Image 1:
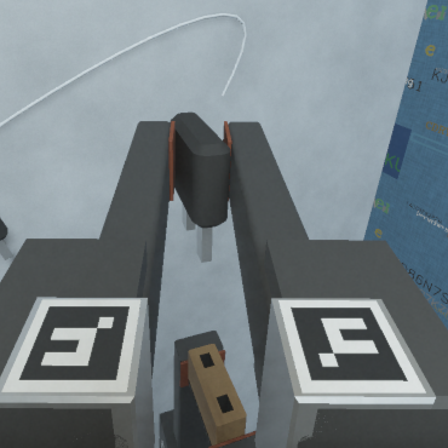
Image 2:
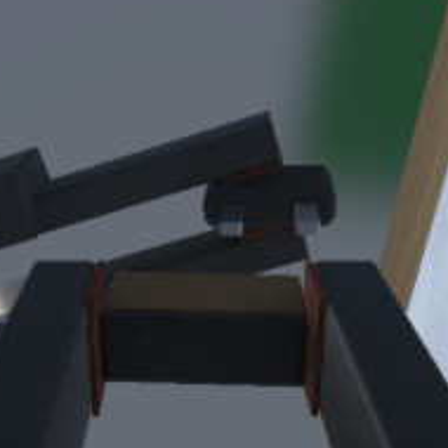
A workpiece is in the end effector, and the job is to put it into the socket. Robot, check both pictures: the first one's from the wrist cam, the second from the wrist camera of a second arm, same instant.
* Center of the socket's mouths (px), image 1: [215, 380]
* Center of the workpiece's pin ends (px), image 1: [195, 241]
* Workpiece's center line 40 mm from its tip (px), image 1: [197, 149]
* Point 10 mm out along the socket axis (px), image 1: [216, 365]
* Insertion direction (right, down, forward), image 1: [-0.01, 0.90, 0.43]
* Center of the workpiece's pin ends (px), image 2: [268, 228]
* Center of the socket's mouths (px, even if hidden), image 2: [207, 303]
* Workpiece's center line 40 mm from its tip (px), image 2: [269, 189]
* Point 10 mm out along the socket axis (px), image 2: [209, 285]
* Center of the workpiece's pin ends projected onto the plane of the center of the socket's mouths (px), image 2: [278, 326]
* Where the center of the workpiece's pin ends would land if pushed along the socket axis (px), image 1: [194, 356]
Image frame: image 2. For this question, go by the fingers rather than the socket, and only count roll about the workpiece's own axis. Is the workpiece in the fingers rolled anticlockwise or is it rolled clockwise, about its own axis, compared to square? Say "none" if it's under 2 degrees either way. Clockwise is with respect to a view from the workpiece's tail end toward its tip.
Anticlockwise
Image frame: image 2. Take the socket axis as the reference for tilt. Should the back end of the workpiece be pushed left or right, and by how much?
Left, 2°
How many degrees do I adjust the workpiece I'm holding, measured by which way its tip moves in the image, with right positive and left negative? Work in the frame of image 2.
2°
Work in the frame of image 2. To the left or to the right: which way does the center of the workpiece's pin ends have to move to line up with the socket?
Left
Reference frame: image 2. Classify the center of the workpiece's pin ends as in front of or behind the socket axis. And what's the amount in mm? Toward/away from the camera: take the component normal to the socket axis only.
Behind, 5.2 mm
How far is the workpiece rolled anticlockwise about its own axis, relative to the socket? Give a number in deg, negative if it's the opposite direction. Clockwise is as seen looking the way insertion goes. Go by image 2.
-3
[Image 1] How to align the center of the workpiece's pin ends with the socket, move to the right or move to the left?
Right
